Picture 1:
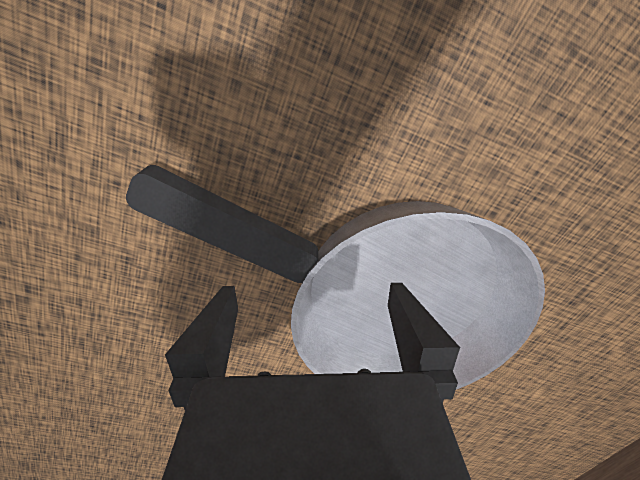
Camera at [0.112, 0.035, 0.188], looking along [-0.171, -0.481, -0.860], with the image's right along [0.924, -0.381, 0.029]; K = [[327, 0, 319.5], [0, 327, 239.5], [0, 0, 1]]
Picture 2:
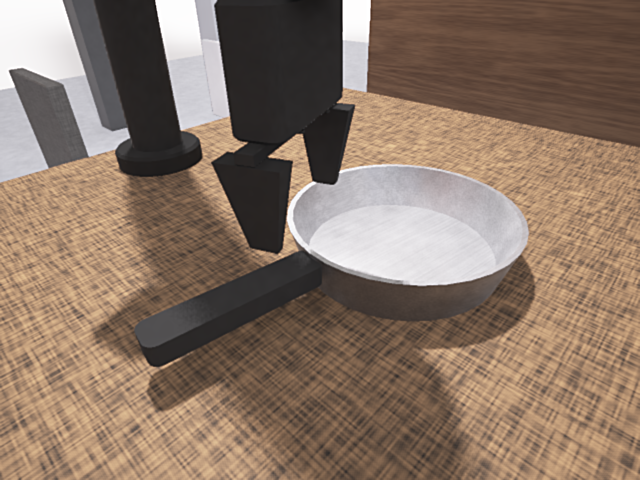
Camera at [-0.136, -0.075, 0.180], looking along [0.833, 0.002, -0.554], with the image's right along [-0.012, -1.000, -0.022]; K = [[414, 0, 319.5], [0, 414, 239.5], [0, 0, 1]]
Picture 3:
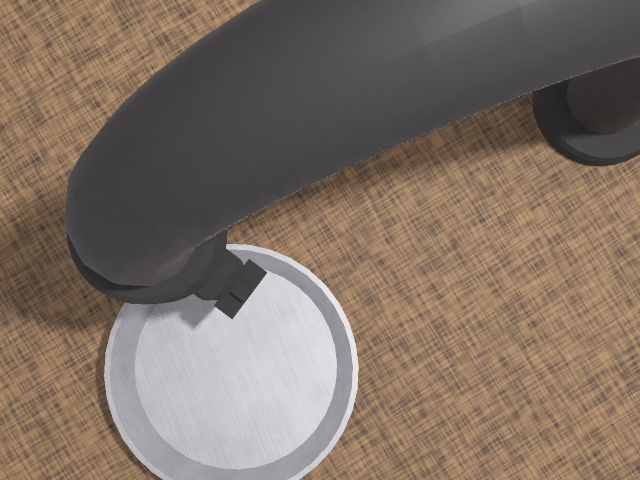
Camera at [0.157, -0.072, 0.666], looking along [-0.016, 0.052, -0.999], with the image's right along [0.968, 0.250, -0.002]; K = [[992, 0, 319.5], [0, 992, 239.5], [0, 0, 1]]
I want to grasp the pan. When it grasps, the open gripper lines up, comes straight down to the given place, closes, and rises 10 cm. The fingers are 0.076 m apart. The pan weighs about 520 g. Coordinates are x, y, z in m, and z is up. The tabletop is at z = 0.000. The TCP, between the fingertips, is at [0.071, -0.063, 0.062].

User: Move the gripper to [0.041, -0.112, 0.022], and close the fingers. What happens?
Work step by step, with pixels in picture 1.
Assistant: Open fingertips: [244, 322] and [354, 319]
Their height above the table: 0.022 m
Way in: clear.
The fingers overlap it by 0.014 m from their tips.
Width at the pads: 0.008 m
Once gripped, the pads press on it about 10° from head-on.
Weight: about 520 g
Center of mass: [397, 295], 0.071 m horizontally from the middle of where it's gripped
That's more twist than the pads can resist.
Answer: It swings in the fingers, since they grip too far from its center of mass.
